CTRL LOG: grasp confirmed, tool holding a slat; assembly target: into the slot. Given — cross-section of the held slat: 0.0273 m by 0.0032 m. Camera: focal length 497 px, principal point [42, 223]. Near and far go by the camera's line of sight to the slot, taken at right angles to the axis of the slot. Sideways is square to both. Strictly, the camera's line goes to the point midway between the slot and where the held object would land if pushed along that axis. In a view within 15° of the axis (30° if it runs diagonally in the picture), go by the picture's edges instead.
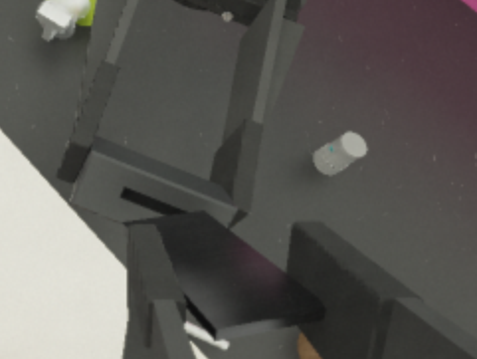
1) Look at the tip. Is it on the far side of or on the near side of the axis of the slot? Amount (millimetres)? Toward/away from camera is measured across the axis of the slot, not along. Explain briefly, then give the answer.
Tip at [162, 220], slot at [162, 208]
Gap along the axis ≈ 6.2 mm
Pushed straight in, it lands at [160, 213]
Its miss has a component of 5.0 px to the far side
Scale that way ≈ 2.93 px/mm
Offset = 5.0 / 2.93 = 1.7 mm
=> 1.7 mm to the far side
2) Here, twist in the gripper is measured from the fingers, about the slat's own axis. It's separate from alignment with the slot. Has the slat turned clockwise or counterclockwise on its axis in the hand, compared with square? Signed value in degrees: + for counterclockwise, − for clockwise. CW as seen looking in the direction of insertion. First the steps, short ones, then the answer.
Across its tip, its midline runs from [121, 226] to [203, 214]
Square in the fingers, that would run from [121, 227] to [203, 214]
So it's rolled about 1° clockwise
=> -1
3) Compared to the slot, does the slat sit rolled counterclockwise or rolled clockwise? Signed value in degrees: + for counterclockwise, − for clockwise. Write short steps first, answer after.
Across its tip, its midline runs from [121, 226] to [203, 214]
Matched to the slot, that would run from [125, 209] to [198, 230]
So it's rolled about 23° counterclockwise
=> +23
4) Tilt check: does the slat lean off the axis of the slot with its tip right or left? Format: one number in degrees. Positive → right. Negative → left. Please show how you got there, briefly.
Tip at [162, 220]
50 mm back along its center line: [261, 312]
If it were straight, that would be at [186, 300]
The difference has a component of 69.6 px right
At about 4.76 px/mm, that's 69.6 / 4.76 = 14.6 mm
Its rear end leans asin(14.6 / 50) = 17° that way, so its tip points left
=> -17
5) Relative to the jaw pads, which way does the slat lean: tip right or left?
left
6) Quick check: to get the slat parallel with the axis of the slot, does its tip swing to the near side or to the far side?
far side
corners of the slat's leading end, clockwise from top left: [121, 221], [203, 210], [202, 219], [121, 231]
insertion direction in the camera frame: [0.12, -0.35, 0.93]
